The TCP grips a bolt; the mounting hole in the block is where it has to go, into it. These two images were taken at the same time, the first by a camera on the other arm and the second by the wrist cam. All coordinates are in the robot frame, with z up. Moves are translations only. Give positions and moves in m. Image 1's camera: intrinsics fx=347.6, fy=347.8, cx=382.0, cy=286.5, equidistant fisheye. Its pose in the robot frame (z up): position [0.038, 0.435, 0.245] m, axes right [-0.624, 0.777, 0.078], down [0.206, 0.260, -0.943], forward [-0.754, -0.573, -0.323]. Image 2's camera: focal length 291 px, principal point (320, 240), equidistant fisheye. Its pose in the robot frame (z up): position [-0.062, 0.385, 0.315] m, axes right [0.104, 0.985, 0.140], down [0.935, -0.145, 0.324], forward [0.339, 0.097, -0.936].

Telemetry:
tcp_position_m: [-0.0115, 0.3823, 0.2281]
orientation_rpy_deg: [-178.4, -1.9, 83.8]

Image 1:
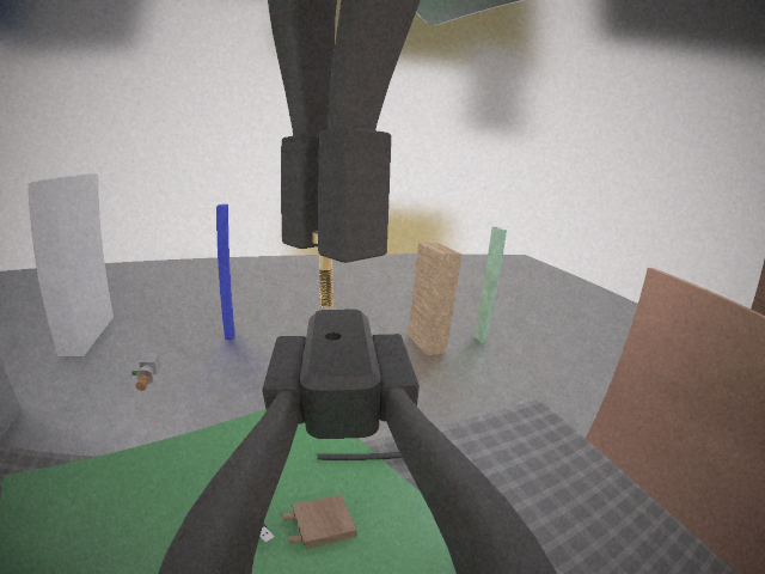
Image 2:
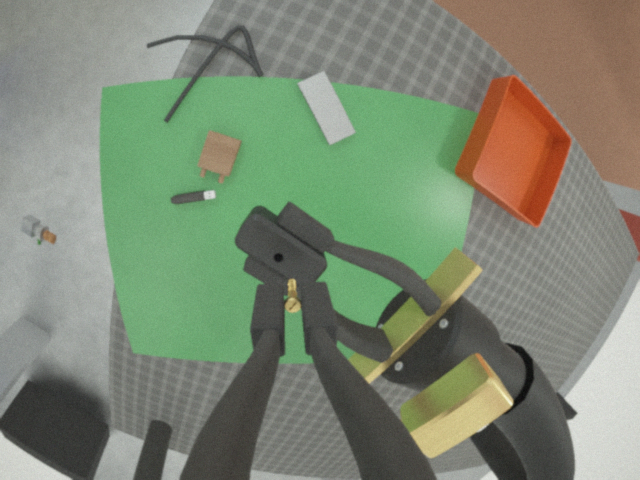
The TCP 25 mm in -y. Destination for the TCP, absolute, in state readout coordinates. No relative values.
[-0.0115, 0.3573, 0.2281]
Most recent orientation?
[-178.4, -1.9, 83.8]
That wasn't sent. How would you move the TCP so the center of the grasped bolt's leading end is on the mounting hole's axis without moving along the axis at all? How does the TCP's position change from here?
[-0.0057, -0.0044, 0.0000]
